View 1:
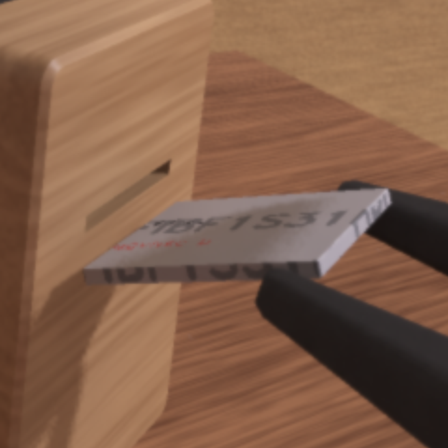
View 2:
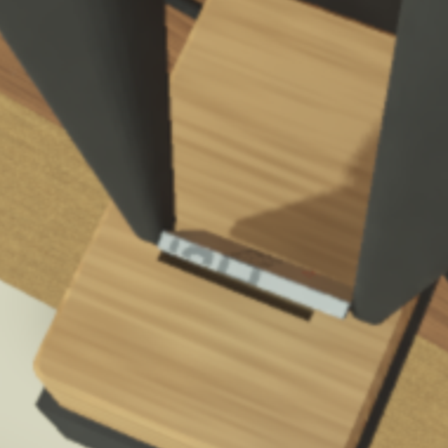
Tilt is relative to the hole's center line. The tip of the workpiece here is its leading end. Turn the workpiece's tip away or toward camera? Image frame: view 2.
toward
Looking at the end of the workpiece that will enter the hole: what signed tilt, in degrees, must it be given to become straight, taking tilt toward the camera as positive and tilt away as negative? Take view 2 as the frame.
19°
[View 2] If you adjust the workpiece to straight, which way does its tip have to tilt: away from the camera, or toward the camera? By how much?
Toward the camera, 19 degrees
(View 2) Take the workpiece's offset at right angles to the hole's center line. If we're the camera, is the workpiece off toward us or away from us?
away from us
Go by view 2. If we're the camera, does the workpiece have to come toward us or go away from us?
toward us
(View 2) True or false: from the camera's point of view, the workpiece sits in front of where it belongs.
False
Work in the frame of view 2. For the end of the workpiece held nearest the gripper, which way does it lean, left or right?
left
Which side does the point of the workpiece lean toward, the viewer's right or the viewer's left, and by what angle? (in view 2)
The viewer's right, 7°
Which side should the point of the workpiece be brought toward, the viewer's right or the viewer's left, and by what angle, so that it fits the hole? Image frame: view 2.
The viewer's left, 7°
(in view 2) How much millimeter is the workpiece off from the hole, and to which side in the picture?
6 mm to the right
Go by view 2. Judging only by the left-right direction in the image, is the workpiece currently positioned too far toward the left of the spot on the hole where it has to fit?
No
